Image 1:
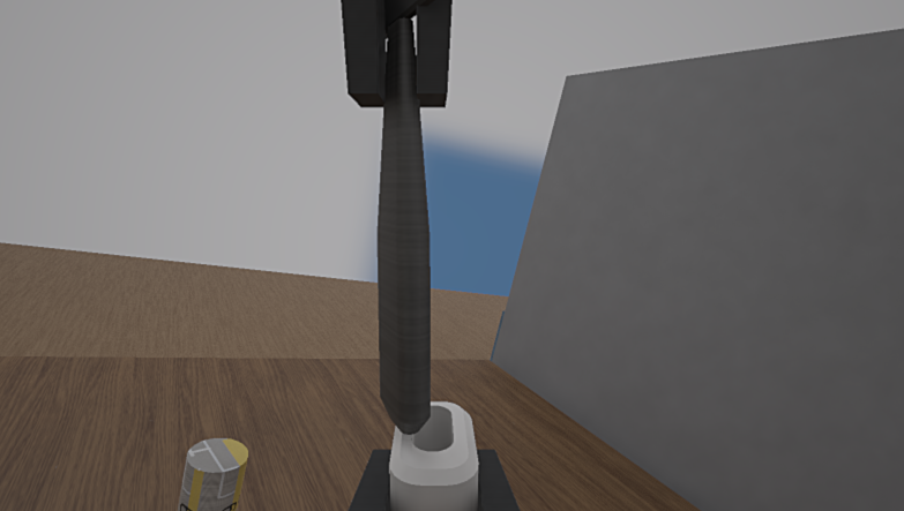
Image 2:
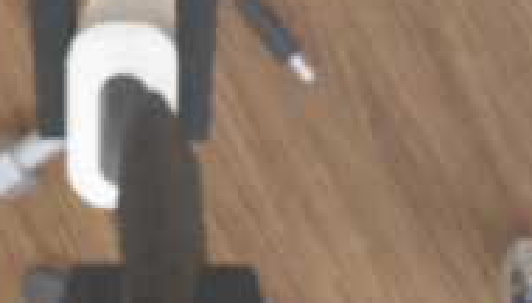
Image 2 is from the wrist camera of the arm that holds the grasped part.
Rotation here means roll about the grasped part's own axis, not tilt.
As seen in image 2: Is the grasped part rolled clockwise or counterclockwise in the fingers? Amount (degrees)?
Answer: 27° counterclockwise
